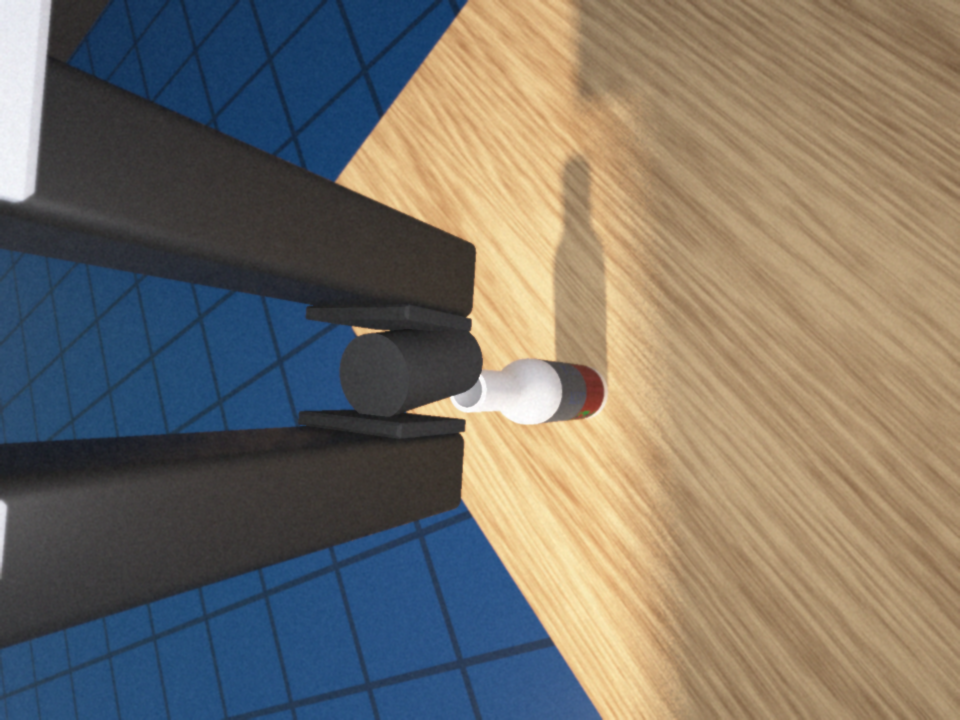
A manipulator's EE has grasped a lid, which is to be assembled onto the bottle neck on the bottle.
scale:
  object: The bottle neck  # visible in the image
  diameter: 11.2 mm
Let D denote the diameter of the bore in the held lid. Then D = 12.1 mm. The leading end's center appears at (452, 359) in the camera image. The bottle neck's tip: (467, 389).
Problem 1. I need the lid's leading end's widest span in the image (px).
70 px
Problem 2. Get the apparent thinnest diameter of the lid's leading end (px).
60 px
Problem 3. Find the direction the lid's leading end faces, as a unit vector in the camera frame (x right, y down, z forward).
[0.47, -0.11, 0.88]
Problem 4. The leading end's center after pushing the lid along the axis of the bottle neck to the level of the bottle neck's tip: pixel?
(509, 365)
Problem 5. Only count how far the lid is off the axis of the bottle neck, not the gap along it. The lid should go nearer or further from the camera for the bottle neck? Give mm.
Further, 12 mm.
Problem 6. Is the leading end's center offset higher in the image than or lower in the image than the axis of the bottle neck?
higher
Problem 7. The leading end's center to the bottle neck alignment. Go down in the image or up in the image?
down
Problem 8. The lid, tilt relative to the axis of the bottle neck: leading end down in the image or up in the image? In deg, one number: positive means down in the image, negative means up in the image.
-9.5
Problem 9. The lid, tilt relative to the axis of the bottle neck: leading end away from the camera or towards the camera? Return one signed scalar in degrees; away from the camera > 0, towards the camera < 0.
3.1
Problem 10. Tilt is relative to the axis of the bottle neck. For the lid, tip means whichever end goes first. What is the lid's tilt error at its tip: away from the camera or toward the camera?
The tip is off by 3.1° away from the camera.
